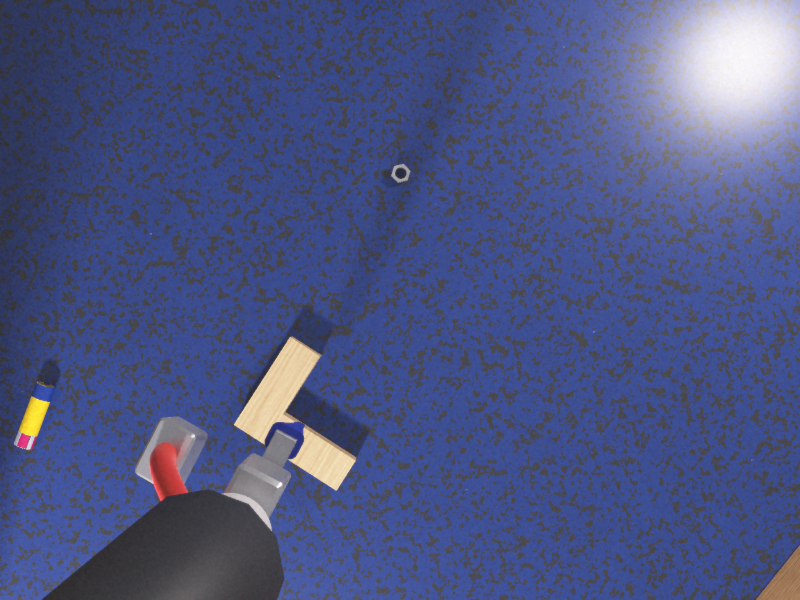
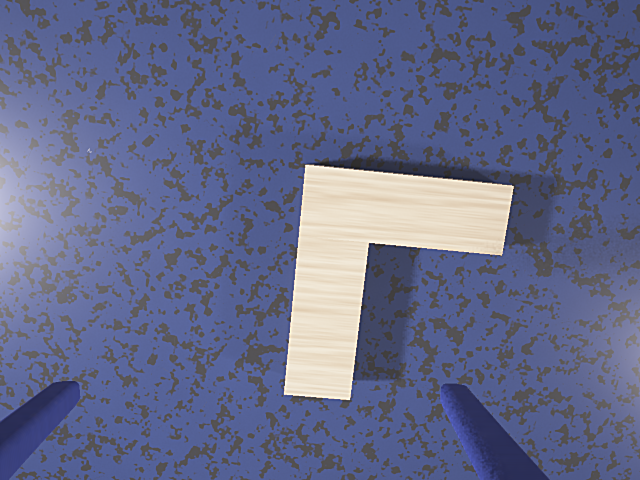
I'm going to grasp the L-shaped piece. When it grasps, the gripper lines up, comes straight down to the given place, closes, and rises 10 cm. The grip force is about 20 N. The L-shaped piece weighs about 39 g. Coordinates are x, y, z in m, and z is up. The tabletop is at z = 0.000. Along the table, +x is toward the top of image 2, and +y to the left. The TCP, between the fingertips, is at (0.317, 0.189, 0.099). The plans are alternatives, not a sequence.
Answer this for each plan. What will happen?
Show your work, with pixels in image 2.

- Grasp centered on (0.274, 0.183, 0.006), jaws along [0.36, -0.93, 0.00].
Open fingertips: (214, 410) and (387, 347)
Their height above the table: 0.006 m
Way in: clear.
The fingers overlap it by 0.011 m from their tips.
They meet a corner or a slope.
That's too steep for friction to hold.
Answer: It slips out as the fingers close.

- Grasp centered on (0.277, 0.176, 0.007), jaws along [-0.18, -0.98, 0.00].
Open fingertips: (224, 359) and (407, 389)
Their height above the table: 0.007 m
Way in: clear.
The fingers overlap it by 0.010 m from their tips.
Width at the pads: 0.026 m
Once gripped, the pads press on it about 5° from head-on.
Weight: about 39 g
Center of mass: (366, 257), 0.054 m horizontally from the middle of where it's gripped
The pads can hold that.
Answer: It's held firmly, and lifts cleanly.

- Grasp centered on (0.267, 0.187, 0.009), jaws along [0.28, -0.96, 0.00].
Open fingertips: (202, 422) and (380, 372)
Their height above the table: 0.009 m
Way in: clear.
The fingers overlap it by 0.008 m from their tips.
They only catch its edge, so the first finger pushes it aside.
Answer: A finger catches its edge, and pushes it aside.
